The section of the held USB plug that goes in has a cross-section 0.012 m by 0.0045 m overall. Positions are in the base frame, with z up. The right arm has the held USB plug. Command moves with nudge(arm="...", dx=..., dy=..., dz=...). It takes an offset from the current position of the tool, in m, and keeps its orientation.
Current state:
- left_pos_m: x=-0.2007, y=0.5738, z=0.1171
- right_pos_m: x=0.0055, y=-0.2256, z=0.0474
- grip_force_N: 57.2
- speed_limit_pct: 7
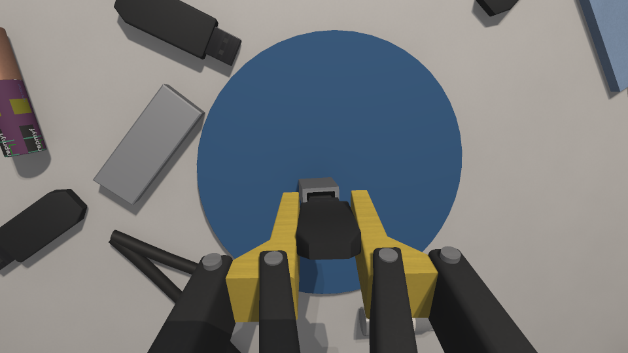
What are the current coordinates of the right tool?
x=0.0055, y=-0.2256, z=0.0474
